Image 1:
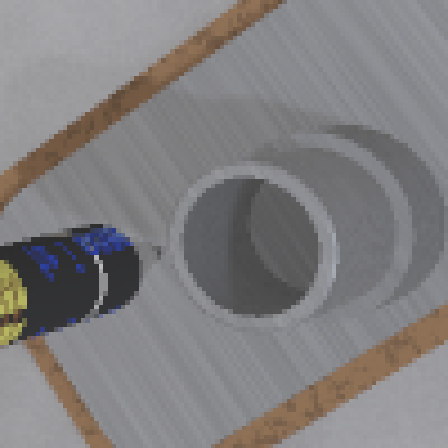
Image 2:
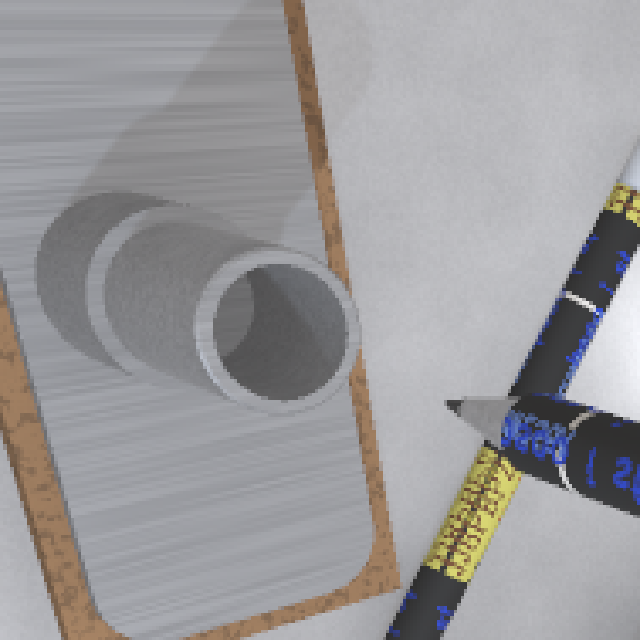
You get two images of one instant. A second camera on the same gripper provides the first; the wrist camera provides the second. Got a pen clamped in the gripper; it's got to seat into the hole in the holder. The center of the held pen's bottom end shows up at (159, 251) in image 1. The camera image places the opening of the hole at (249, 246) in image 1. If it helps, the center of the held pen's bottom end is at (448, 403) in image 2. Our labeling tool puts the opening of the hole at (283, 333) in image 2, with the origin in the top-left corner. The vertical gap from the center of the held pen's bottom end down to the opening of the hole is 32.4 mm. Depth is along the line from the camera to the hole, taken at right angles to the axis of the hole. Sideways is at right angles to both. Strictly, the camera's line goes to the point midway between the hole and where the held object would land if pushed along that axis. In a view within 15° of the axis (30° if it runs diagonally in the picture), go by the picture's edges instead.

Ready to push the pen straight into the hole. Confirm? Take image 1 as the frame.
Yes. It's lined up and straight, so guide it straight in.
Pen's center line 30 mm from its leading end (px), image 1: (43, 284)
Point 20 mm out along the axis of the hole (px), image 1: (190, 264)
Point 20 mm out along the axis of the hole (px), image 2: (370, 362)
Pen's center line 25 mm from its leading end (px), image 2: (590, 452)
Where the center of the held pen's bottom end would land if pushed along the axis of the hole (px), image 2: (300, 351)
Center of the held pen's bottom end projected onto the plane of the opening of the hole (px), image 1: (258, 223)
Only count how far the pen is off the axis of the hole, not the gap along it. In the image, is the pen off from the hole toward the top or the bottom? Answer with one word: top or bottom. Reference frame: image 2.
bottom
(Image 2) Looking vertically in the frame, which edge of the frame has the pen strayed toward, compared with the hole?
The bottom edge
